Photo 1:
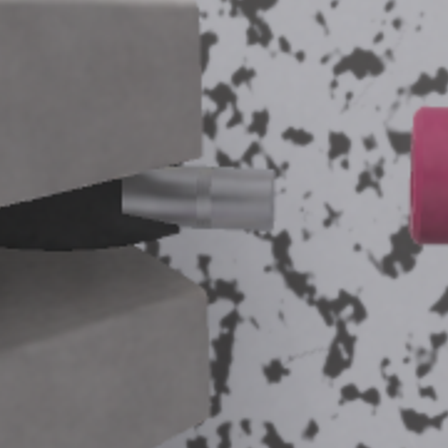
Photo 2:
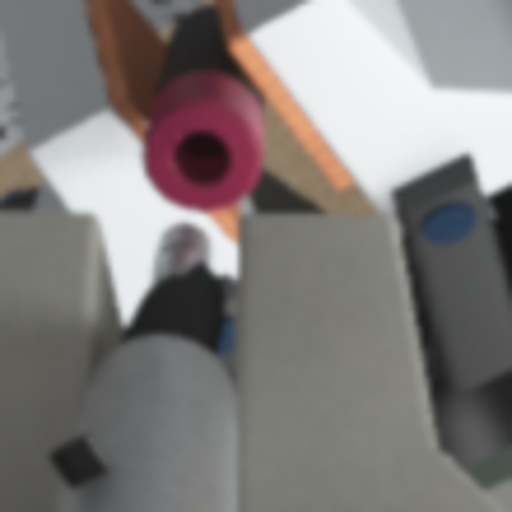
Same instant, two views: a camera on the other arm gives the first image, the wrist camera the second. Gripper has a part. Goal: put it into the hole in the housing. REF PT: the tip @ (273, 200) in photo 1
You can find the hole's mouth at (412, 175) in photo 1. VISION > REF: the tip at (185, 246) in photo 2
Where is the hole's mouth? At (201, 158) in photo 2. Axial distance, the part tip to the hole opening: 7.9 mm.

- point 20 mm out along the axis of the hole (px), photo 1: (65, 163)
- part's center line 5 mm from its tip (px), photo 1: (184, 196)
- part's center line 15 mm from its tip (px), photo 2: (169, 354)
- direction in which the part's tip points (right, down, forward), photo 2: [-0.02, -0.46, 0.89]
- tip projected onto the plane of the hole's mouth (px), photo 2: (192, 200)
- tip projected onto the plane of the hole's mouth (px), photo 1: (413, 204)
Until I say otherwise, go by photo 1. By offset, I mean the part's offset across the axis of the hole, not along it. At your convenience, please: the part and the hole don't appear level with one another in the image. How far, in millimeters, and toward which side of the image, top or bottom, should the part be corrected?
Toward the top, 1.7 mm
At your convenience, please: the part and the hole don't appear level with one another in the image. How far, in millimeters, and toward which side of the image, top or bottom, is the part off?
Toward the bottom, 1.7 mm
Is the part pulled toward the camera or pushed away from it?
pulled
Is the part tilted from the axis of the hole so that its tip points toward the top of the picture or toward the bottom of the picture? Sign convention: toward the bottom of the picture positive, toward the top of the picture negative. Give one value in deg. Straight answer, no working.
0
